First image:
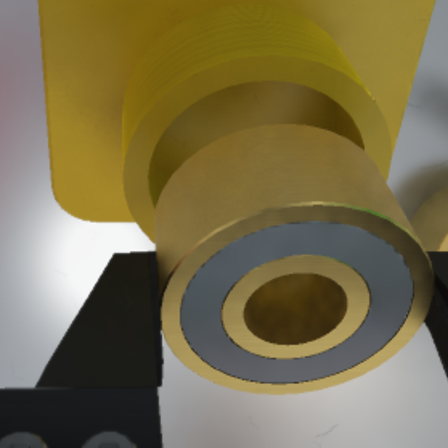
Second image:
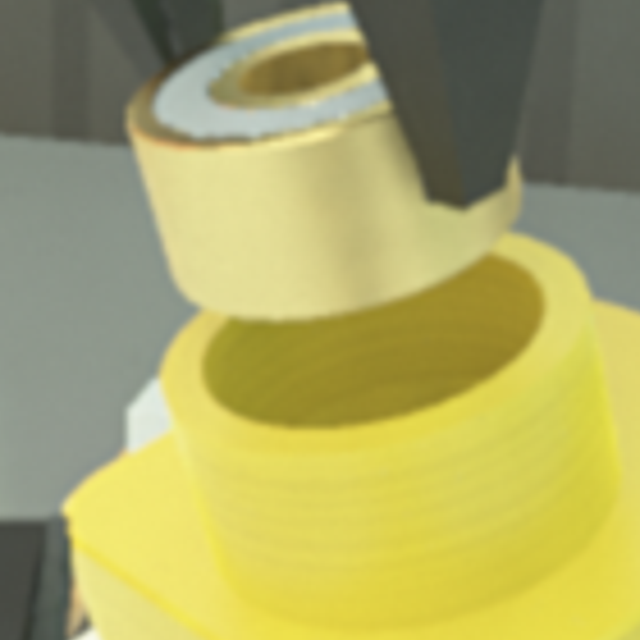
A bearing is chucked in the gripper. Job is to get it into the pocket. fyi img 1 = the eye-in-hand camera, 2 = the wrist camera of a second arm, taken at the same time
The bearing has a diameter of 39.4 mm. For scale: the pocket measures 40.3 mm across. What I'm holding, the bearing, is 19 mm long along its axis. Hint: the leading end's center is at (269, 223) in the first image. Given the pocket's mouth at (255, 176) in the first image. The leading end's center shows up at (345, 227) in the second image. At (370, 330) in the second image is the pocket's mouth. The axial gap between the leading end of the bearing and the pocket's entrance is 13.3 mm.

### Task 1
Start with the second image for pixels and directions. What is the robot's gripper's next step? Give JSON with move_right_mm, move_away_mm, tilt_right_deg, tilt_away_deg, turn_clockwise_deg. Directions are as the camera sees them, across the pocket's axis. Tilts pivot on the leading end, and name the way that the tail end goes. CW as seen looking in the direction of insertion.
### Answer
{"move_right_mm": 0.0, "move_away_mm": 0.0, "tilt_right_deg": 0, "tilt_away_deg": 0, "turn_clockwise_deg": 0}
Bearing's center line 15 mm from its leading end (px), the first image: (288, 288)
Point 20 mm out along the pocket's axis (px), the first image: (277, 250)
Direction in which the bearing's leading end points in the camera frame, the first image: [-0.01, -0.55, 0.84]
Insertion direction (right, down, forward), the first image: [-0.01, -0.55, 0.84]
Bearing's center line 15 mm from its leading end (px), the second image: (314, 104)
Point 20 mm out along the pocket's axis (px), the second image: (331, 173)
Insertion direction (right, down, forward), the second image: [0.24, 0.88, 0.41]
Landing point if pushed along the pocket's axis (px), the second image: (370, 330)
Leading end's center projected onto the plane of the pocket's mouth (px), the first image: (255, 176)
